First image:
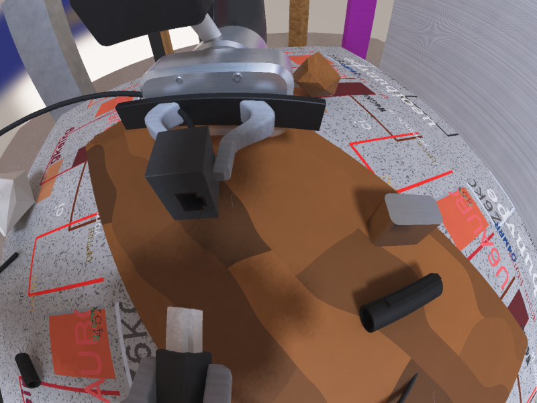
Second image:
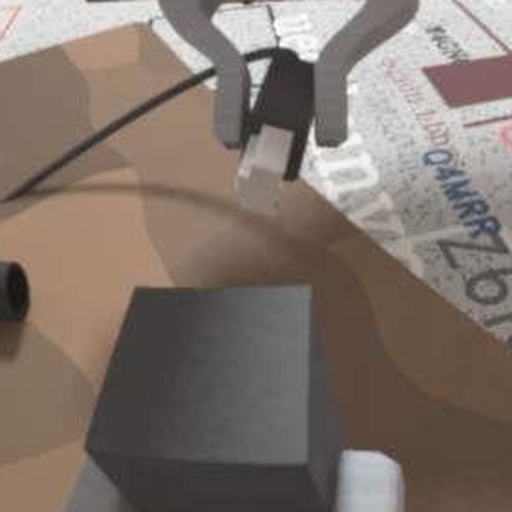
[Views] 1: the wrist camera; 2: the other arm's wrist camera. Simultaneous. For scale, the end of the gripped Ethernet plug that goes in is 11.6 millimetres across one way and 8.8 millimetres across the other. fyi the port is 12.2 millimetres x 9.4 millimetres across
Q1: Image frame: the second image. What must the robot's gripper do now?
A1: Swing the gripped Ethernet plug's rear end 2° left and 2° away from the camera, pivoting on its tip. Turn it 19° clockwise, as seen from its rear end. Shift the gripped Ethernet plug 2 mm right and 2 mm away from the camera. Then guide it straight in.
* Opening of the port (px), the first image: [189, 202]
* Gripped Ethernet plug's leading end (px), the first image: [185, 309]
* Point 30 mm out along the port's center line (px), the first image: [185, 272]
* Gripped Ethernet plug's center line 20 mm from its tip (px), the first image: [184, 365]
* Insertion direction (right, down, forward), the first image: [-0.08, -0.87, 0.49]
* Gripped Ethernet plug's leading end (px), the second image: [262, 191]
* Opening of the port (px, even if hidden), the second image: [243, 379]
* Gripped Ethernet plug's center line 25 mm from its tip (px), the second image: [280, 125]
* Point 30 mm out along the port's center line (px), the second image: [262, 246]
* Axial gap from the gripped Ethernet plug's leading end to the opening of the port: 44 mm
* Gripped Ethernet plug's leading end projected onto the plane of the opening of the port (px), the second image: [233, 370]
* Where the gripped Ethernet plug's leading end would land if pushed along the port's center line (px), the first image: [190, 199]
